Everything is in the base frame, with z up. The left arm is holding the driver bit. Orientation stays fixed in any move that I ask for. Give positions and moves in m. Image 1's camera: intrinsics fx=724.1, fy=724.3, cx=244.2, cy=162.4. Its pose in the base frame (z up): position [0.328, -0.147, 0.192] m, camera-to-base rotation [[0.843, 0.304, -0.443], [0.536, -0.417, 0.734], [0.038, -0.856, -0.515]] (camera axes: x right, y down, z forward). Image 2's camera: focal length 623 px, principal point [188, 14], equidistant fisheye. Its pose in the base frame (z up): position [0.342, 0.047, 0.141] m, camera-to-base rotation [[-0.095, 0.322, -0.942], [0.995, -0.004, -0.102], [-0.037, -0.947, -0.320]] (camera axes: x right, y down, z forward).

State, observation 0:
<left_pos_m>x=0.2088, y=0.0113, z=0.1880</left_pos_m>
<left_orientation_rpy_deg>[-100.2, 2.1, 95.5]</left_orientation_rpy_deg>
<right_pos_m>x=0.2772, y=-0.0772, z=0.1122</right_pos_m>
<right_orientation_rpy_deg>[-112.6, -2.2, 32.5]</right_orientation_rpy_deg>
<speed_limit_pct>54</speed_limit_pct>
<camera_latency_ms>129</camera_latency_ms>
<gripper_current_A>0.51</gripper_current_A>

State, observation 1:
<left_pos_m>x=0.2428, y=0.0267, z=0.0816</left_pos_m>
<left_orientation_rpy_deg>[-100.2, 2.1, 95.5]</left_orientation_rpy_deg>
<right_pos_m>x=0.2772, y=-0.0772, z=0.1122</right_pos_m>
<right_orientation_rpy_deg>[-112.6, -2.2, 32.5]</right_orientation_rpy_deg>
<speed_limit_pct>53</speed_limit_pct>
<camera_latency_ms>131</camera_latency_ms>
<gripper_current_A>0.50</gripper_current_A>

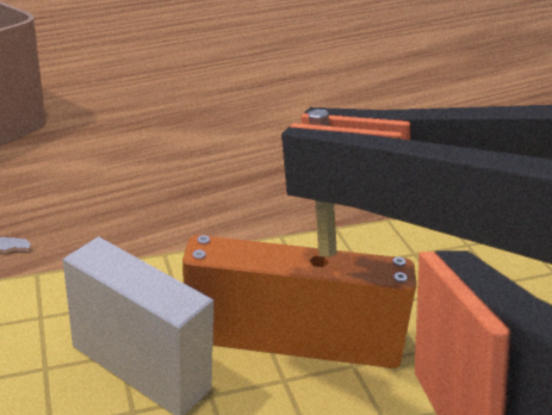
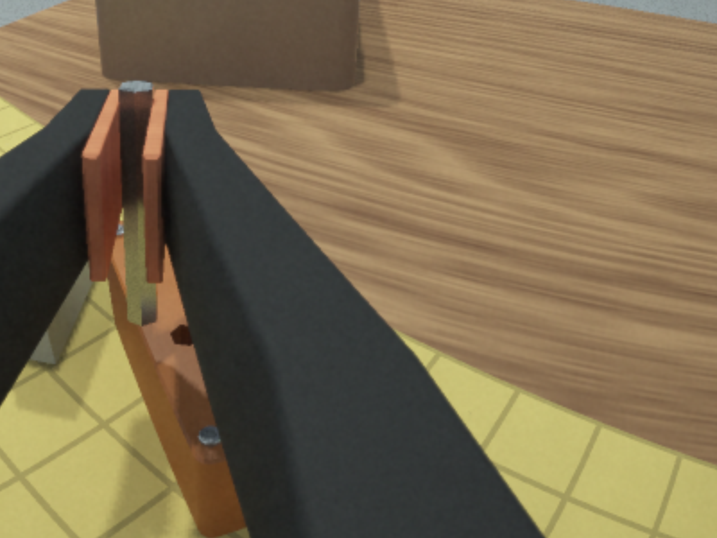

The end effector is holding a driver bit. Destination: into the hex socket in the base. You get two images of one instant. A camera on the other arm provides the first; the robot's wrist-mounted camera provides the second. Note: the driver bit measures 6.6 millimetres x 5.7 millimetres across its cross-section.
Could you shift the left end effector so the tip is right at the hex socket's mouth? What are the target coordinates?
x=0.2369, y=0.0341, z=0.0705
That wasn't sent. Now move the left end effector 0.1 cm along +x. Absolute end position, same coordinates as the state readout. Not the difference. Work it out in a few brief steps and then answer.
Now at x=0.2428, y=0.0267, z=0.0816
Move by x=0.0010, y=0.0000, z=0.0000
x: 0.2428 + 0.0010 = 0.2438
y: 0.0267 + 0.0000 = 0.0267
z: 0.0816 + 0.0000 = 0.0816
Answer: x=0.2438, y=0.0267, z=0.0816
